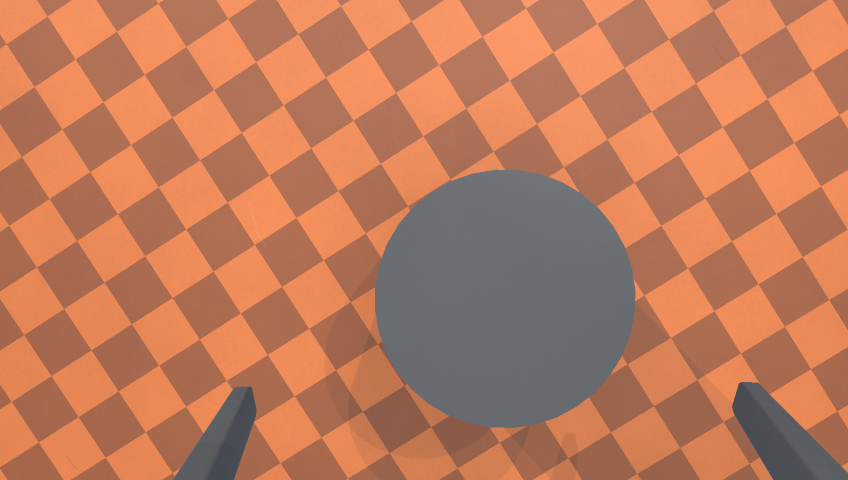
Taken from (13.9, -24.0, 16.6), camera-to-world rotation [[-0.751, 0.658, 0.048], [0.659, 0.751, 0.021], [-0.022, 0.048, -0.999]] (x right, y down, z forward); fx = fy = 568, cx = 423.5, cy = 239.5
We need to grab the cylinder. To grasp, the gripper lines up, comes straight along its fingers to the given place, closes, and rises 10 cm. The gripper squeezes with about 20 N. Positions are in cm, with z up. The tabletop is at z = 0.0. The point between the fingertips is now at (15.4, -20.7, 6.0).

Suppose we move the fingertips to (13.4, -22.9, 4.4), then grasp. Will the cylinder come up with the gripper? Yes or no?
Yes

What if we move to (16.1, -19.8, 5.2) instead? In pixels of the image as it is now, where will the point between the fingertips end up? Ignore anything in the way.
(492, 436)

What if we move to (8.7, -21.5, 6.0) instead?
(747, 125)

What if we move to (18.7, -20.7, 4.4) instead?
(372, 469)

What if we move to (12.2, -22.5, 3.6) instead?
(536, 213)

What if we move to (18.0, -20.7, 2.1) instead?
(401, 411)
